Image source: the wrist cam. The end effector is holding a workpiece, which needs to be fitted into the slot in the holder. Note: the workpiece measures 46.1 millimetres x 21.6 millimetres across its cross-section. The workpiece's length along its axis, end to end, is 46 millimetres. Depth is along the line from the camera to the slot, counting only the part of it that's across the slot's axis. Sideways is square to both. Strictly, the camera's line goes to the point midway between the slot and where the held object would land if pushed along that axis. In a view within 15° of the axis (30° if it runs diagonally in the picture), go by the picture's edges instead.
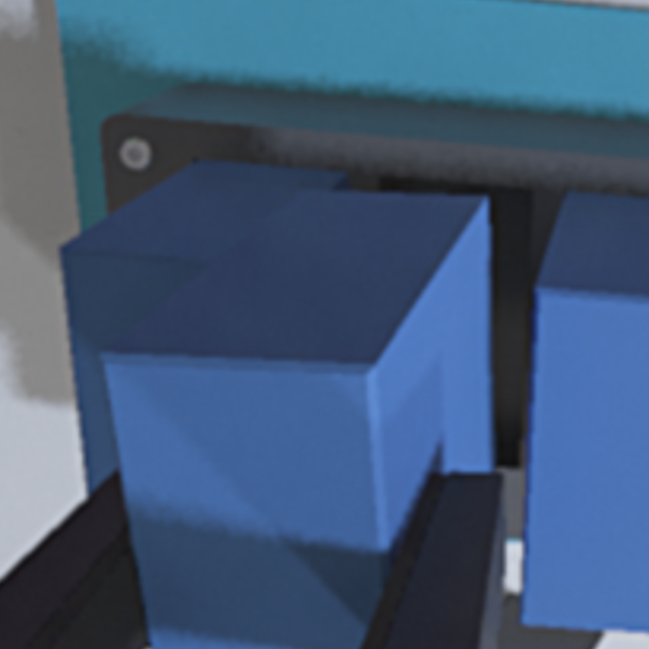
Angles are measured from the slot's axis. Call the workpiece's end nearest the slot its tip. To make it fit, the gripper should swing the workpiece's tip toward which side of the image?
Left
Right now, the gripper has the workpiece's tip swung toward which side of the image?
Right
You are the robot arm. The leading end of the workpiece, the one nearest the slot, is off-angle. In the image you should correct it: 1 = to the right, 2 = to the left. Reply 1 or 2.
2
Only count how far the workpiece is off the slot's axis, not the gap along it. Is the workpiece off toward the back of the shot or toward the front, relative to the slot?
Toward the front
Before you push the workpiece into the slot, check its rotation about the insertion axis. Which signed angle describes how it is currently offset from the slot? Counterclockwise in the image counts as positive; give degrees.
+3.5°
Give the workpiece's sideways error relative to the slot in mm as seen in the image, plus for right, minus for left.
-3.1 mm
